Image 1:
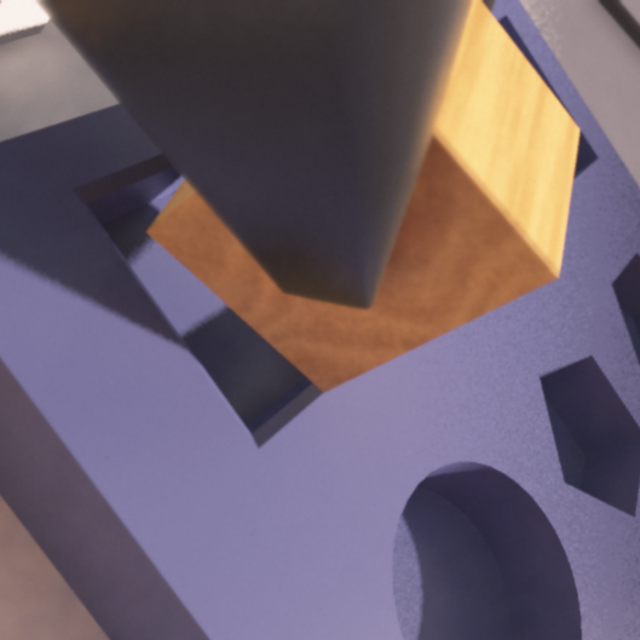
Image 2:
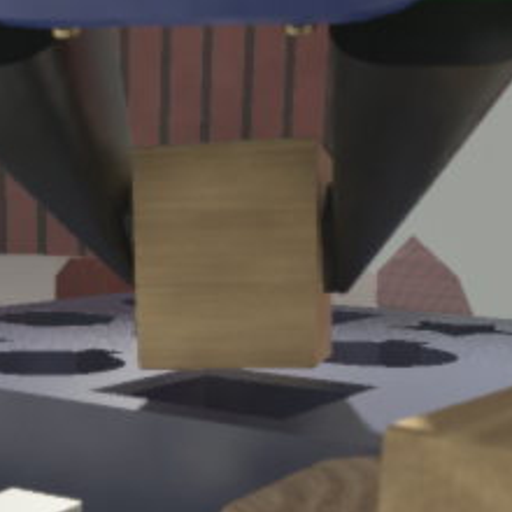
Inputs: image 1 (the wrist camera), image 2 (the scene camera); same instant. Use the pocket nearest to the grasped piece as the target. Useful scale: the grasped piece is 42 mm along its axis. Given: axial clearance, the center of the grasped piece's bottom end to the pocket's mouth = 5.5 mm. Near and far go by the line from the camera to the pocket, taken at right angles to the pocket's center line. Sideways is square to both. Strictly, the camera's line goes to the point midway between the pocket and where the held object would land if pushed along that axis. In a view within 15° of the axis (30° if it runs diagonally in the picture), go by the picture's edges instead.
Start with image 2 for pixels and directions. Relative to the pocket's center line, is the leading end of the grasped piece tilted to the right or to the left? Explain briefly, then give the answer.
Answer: Leading end at x=240, y=362
30 mm back along its center line: x=238, y=212
If it were straight, that would be at x=246, y=212
The difference has a component of 8.2 px to the left
At about 5.05 px/mm, that's 8.2 / 5.05 = 1.6 mm
Its tail end leans asin(1.6 / 30) = 3° that way, so its leading end points to the right
=> Right

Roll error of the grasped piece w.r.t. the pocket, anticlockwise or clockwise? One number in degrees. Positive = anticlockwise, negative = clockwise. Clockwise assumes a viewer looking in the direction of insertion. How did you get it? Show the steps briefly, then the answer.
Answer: Across its leading end, its midline runs from x=161, y=363 to x=322, y=362
Matched to the pocket, that would run from x=172, y=361 to x=313, y=364
So it's rolled about 21° anticlockwise
=> 21

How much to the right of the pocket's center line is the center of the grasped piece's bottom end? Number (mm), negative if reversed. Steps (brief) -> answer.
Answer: Leading end at x=240, y=362, pocket at x=237, y=388
Gap along the axis ≈ 5.5 mm
Pushed straight in, it lands at x=239, y=389
Its miss has a component of 2.0 px to the right
Scale that way ≈ 4.87 px/mm
Offset = 2.0 / 4.87 = 0.4 mm
=> 0.4

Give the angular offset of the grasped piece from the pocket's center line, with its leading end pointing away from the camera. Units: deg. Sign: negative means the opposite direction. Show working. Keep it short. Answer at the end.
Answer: If it were straight, the grasped piece would be seen about 81° from end-on
It's seen about 86° from end-on
Its tail end leans 86 - 81 = 5° further from the camera, so its leading end points nearer to the camera
=> -5

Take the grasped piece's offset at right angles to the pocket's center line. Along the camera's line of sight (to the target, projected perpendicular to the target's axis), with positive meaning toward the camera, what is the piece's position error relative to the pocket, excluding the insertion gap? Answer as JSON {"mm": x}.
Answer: {"mm": 1.1}
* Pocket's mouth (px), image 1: x=263, y=262
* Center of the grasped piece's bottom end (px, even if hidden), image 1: x=277, y=245
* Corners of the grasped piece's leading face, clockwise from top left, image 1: x=236, y=111, x=374, y=253, x=320, y=389, x=148, y=234
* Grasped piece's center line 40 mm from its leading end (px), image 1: x=483, y=104
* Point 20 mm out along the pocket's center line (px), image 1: x=341, y=201
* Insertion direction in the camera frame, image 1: [-0.64, 0.36, 0.68]
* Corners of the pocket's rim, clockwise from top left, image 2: x=100, y=390, x=205, y=366, x=367, y=386, x=277, y=417
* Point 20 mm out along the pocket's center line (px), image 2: x=241, y=290
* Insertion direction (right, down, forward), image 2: [-0.02, 0.97, 0.24]
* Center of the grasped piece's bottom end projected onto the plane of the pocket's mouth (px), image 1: x=257, y=260
